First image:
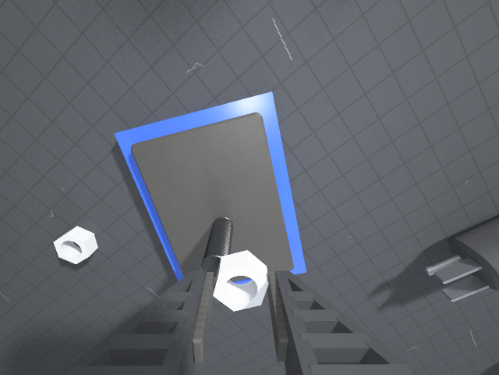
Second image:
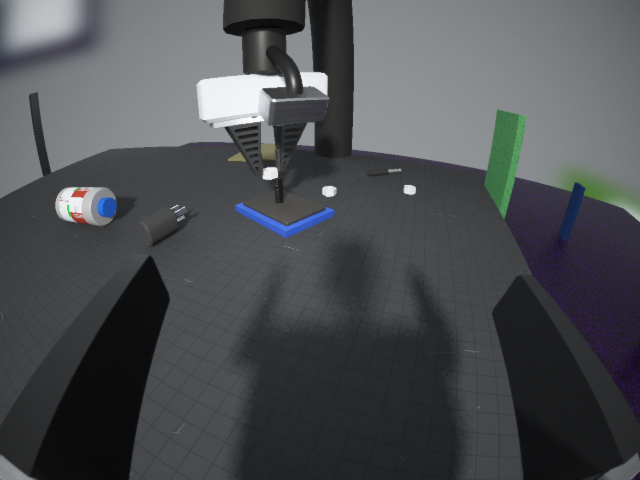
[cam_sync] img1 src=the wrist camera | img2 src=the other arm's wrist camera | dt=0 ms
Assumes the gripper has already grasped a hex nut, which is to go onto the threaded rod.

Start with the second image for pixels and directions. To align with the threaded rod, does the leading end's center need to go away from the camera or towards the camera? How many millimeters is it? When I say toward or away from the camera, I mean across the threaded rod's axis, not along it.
3.3 mm away
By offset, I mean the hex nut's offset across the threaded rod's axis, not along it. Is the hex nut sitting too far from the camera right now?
No
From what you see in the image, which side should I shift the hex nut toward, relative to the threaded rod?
The right
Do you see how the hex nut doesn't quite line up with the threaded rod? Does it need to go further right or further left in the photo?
It needs to go further right.
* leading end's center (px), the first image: (240,271)
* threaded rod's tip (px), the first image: (214,266)
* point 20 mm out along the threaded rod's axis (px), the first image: (204,314)
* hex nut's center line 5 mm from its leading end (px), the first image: (240,281)
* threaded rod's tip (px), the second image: (278,177)
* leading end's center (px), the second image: (270,177)
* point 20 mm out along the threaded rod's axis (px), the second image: (277,159)
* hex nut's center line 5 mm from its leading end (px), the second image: (269,172)
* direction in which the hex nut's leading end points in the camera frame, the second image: [0.00, 0.85, 0.53]
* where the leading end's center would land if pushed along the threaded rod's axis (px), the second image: (270,178)
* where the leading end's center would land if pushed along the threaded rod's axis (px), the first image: (240,268)
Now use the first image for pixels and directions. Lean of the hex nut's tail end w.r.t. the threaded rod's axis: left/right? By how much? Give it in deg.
1° right
